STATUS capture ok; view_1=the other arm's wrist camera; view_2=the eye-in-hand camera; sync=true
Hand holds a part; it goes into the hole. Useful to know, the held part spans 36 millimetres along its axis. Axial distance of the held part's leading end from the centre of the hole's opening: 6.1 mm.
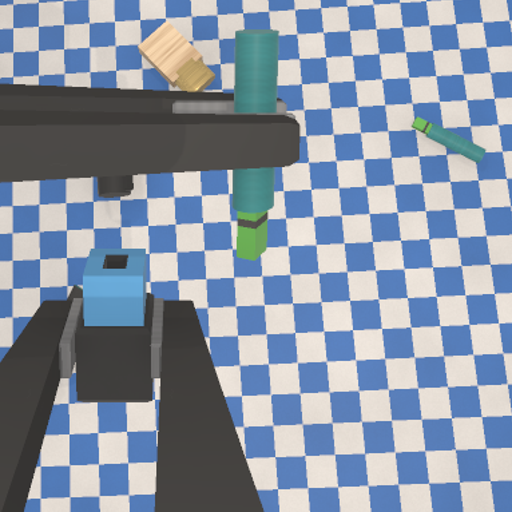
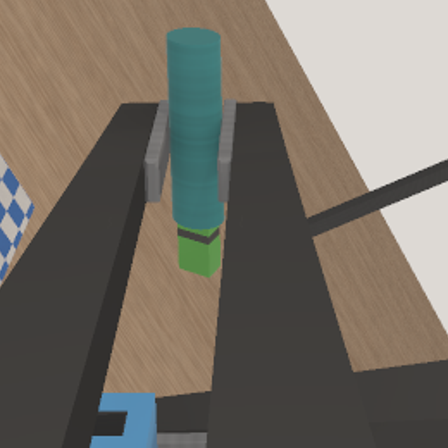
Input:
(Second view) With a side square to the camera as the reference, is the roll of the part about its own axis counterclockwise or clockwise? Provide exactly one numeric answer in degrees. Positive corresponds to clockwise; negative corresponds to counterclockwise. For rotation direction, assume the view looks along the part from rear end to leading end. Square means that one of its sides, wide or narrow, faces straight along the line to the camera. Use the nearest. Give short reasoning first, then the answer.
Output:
Across its leading end, its midline runs from [184, 262] to [215, 272]
Square to the camera, that would run from [181, 268] to [217, 266]
So it's rolled about 33° clockwise
So: +33
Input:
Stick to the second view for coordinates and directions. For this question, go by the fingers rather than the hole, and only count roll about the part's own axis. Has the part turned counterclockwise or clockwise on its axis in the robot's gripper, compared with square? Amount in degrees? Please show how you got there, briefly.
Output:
Across its leading end, its midline runs from [184, 262] to [215, 272]
Square in the fingers, that would run from [181, 267] to [217, 267]
So it's rolled about 28° clockwise
So: clockwise, 28°
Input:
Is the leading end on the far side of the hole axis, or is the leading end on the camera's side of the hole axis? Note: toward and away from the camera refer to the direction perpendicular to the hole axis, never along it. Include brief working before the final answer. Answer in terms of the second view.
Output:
The second view: leading end at [199, 267], hole at [100, 423]
The first view: leading end at [251, 253], hole at [115, 261]
Let g be the gap along the axis, d the offset away from the second view's camera, and s the offset to the right in the second view
s ≈ 14.3 mm
In the second view it looks 18.1 mm out along the axis: 0.76 g + 0.65 d - 0.04 s = 18.1
In the first view it looks 22.4 mm across the axis (right is positive): 1.0 d + 0.06 s = 22.4
Solving: g = 6.1 mm, d = 21.5 mm
So: far side
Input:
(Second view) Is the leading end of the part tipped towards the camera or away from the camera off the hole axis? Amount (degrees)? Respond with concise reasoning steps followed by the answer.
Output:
If it were straight, the part would be seen about 56° from end-on
It's seen about 56° from end-on
Its rear end leans 56 - 56 = 0°
So: 0°
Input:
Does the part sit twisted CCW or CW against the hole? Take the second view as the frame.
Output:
It sits twisted 28° CW.
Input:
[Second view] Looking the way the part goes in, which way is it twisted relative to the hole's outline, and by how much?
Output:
Clockwise, 28°
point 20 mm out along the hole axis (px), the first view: [113, 155]
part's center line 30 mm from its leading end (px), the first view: [256, 73]
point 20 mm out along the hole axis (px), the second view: [92, 282]
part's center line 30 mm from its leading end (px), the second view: [194, 79]
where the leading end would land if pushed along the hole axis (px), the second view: [200, 304]
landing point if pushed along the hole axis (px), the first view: [251, 288]
